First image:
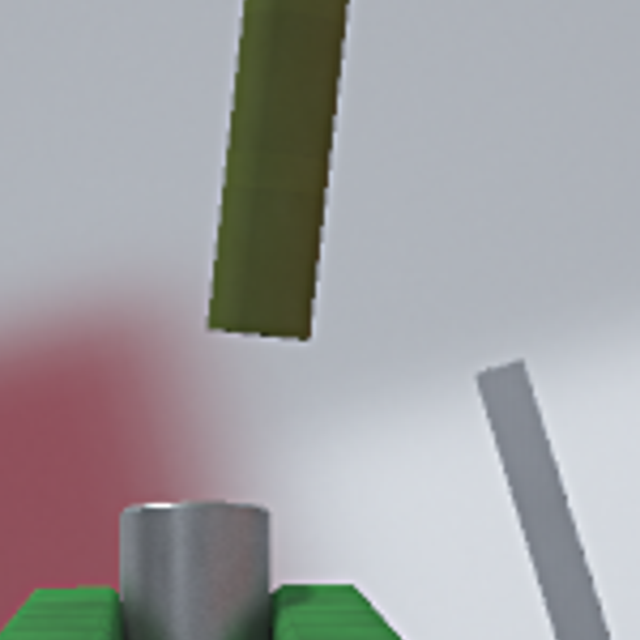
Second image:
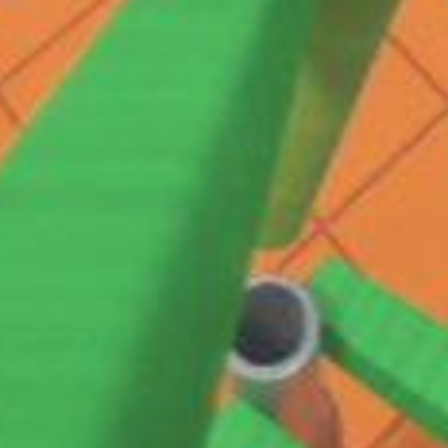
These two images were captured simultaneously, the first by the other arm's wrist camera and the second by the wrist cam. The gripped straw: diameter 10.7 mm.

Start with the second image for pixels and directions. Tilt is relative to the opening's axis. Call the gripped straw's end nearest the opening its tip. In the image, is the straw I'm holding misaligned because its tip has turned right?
No
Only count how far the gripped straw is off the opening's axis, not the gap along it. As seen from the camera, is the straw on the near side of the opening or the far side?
far
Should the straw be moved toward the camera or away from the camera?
toward the camera
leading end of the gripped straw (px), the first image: (258, 335)
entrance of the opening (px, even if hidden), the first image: (195, 509)
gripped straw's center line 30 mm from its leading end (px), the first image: (291, 43)
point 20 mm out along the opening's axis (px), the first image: (193, 310)
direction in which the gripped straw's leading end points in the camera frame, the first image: [-0.11, 0.99, 0.03]
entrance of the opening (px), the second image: (266, 323)
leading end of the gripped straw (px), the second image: (267, 213)
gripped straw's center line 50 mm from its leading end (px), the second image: (345, 11)
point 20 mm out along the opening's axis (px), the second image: (257, 260)
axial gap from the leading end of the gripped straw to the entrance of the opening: 18.1 mm
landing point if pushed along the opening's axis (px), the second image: (274, 272)
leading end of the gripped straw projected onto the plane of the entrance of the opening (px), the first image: (261, 511)
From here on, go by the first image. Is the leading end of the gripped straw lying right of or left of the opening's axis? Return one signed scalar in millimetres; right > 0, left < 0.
6.6
